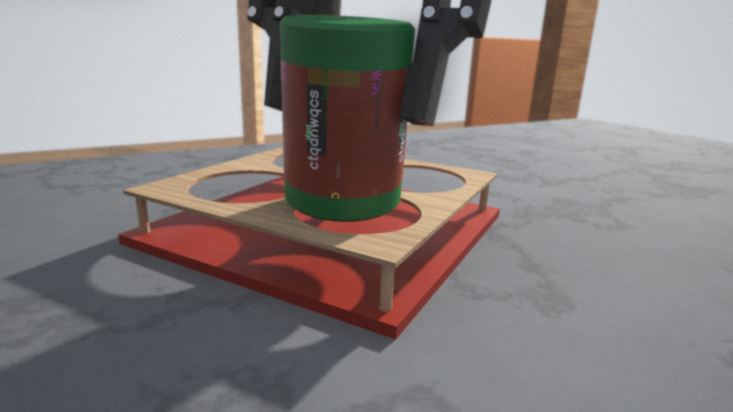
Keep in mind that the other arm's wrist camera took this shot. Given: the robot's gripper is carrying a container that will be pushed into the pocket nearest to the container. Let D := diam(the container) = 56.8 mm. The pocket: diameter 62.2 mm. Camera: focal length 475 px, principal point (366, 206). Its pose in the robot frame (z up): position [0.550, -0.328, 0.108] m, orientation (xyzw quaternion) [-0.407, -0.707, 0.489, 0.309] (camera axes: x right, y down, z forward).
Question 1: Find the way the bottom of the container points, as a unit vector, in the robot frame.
[-0.08, -0.06, -1.00]
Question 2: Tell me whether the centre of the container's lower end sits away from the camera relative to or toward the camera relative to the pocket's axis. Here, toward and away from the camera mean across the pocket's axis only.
away
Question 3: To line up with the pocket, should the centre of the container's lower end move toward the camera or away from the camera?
toward
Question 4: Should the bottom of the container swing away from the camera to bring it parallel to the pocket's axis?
no
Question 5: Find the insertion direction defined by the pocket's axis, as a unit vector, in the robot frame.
[0.00, 0.00, -1.00]
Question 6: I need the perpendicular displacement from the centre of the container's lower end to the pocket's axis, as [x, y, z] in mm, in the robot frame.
[0.1, 8.7, 0.0]
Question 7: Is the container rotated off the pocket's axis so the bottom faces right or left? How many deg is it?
left, 0.5°
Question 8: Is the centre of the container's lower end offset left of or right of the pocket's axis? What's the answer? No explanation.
left
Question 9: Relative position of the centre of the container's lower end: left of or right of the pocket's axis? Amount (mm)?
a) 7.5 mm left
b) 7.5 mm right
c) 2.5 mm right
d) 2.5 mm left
a
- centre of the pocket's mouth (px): (357, 209)
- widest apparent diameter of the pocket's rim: 128 px
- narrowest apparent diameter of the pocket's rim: 43 px
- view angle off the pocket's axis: 70.2°
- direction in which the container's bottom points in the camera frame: [-0.05, 0.91, 0.42]
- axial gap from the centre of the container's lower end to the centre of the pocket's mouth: 4.3 mm
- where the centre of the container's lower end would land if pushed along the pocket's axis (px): (342, 206)
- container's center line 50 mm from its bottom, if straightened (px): (345, 94)
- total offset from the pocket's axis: 8.7 mm
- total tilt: 5.6°
